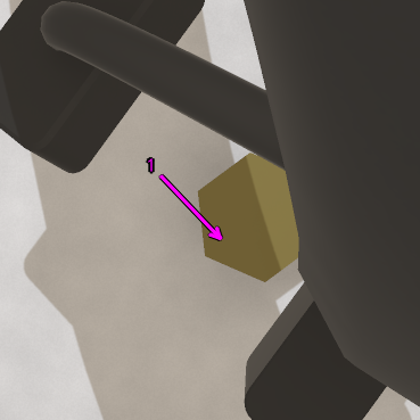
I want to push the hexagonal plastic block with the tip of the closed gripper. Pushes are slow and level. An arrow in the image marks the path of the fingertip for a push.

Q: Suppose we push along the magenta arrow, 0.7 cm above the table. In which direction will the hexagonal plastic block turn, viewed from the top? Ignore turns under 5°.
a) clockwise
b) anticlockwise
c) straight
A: b
